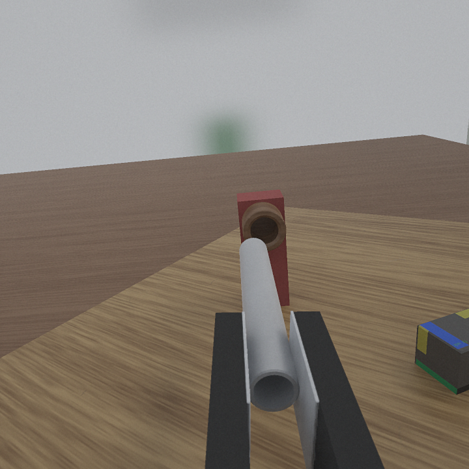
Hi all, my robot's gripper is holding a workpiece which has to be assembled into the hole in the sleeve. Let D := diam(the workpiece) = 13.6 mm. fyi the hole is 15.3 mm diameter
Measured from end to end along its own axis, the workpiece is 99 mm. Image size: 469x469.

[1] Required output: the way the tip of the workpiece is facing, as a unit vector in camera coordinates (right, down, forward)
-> [-0.01, -0.34, 0.94]
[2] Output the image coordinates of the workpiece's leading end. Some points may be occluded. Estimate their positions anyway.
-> (253, 250)
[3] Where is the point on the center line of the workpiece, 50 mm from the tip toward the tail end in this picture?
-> (260, 300)
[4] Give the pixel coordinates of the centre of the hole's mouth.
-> (264, 231)
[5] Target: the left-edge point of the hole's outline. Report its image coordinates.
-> (250, 234)
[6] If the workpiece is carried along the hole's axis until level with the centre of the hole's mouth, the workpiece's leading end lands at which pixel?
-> (251, 236)
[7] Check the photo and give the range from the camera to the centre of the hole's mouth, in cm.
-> 21.6 cm
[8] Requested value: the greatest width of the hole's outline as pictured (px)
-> 28 px
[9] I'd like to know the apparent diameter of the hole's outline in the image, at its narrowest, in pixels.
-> 27 px
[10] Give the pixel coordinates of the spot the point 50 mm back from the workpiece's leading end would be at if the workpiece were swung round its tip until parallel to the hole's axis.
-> (260, 300)
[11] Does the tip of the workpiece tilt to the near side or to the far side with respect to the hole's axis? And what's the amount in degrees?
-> 0°
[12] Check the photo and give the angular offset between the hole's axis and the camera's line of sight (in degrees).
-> 19°
